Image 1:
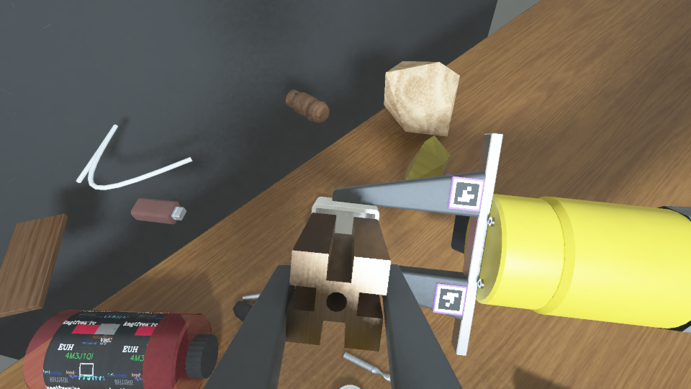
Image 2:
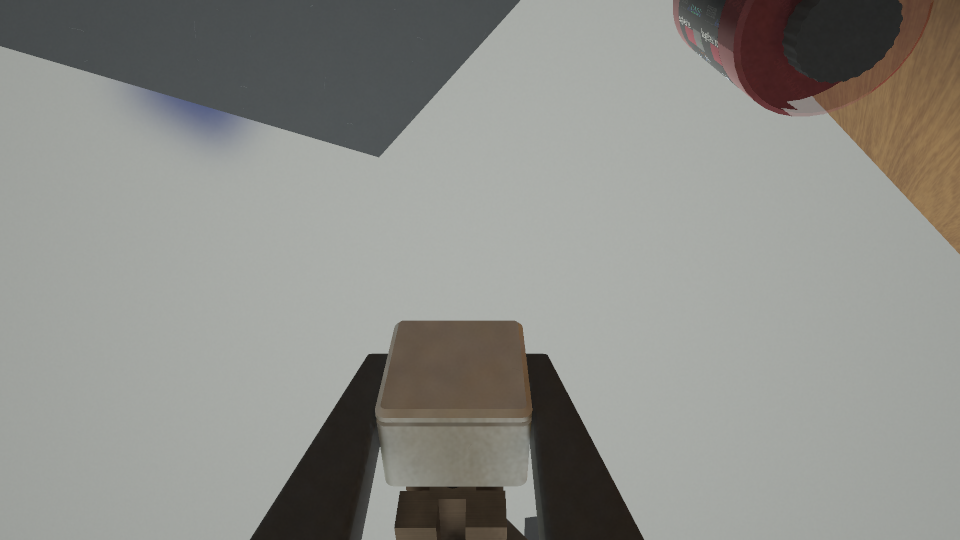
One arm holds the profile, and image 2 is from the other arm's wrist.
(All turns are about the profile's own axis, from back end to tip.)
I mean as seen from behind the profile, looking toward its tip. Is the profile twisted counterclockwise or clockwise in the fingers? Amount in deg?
clockwise, 6.7°

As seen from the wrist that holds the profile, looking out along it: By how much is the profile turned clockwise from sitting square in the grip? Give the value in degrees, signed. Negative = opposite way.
6.7
